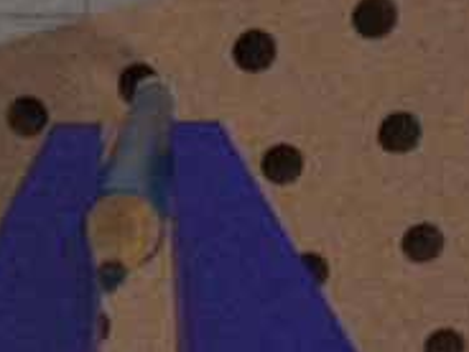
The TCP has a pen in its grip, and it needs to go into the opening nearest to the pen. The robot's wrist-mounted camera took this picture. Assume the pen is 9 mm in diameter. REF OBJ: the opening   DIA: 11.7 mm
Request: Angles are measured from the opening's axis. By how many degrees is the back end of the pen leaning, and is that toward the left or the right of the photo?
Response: 3.1°, toward the left.
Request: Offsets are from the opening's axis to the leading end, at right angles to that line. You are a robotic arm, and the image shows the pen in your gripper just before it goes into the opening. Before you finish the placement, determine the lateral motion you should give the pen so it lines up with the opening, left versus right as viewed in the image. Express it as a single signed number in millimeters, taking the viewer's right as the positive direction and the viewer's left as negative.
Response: -3.7 mm
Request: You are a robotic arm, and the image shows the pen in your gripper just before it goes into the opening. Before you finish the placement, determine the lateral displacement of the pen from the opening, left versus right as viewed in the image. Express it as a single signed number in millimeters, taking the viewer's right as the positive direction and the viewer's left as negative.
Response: +3.7 mm
